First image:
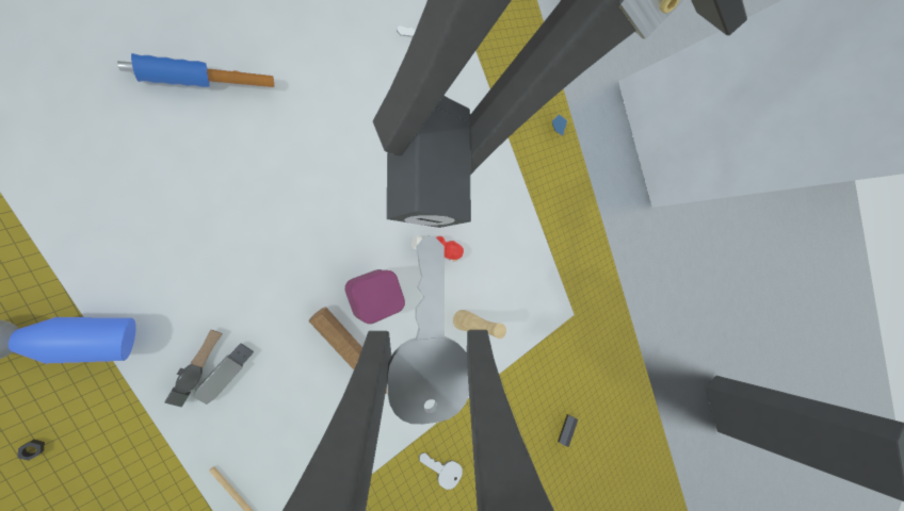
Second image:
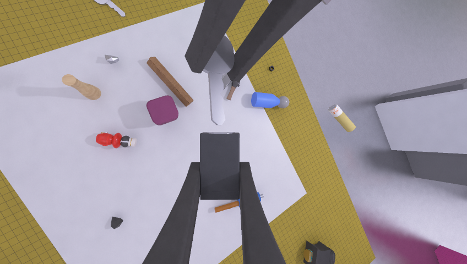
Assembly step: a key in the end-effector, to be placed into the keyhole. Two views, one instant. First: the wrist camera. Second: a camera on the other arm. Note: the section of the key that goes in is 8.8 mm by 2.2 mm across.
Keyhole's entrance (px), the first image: (429, 220)
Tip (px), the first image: (428, 236)
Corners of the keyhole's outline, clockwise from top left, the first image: (414, 219), (420, 217), (443, 221), (438, 222)
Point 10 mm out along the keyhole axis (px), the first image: (429, 253)
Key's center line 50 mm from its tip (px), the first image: (429, 403)
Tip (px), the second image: (219, 124)
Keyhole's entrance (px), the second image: (220, 132)
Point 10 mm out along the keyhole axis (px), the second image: (220, 115)
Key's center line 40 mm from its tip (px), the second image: (214, 57)
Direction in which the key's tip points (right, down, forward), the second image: [0.07, 1.00, -0.04]
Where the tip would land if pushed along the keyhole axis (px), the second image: (219, 132)
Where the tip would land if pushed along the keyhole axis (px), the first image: (428, 221)
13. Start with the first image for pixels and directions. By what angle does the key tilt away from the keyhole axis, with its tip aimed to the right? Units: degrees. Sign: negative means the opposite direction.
0
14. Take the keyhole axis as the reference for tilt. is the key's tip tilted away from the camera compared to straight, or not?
no
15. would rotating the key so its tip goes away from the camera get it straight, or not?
yes
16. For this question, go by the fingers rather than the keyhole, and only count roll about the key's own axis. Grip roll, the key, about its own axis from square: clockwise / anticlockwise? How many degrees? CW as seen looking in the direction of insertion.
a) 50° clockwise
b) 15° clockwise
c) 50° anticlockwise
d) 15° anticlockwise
b
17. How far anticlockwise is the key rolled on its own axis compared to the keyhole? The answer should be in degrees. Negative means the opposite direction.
28
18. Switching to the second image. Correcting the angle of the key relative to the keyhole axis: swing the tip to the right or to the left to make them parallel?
Left
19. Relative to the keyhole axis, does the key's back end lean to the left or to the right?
Left
